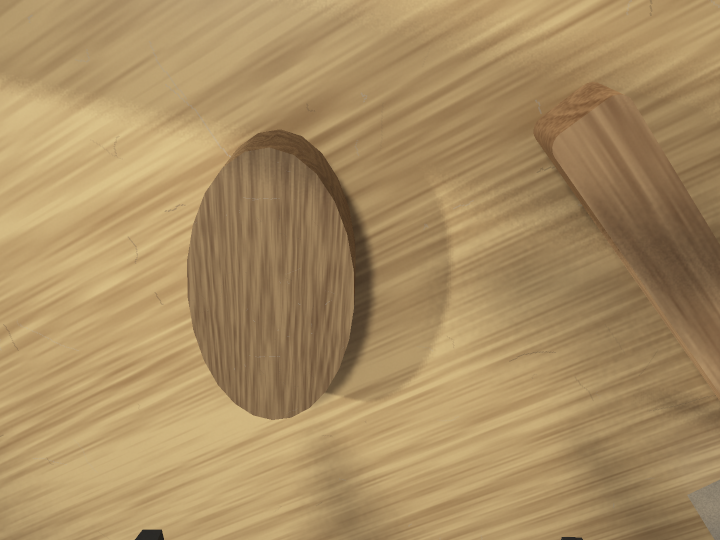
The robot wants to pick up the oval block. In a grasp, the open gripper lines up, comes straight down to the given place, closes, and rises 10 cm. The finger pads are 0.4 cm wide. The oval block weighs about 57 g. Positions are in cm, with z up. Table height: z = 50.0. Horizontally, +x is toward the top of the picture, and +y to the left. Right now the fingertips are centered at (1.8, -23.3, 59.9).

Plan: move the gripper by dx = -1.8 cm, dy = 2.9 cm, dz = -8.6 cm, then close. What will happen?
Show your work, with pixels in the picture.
Open fingertips: (168, 362) and (401, 366)
Their height above the table: 1.3 cm
Way in: clear.
The fingers overlap it by 0.9 cm from their tips.
Width at the pads: 4.2 cm
Once gripped, the pads press on it about 20° from head-on.
Weight: about 57 g
Center of mass: (275, 285), 3.3 cm horizontally from the middle of where it's gripped
The pads can hold that.
Answer: It's held firmly, and lifts cleanly.

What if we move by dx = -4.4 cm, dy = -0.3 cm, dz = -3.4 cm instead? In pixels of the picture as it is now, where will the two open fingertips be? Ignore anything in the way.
(230, 533) and (510, 538)

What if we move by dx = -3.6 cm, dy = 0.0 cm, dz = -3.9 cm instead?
(223, 502) and (502, 506)
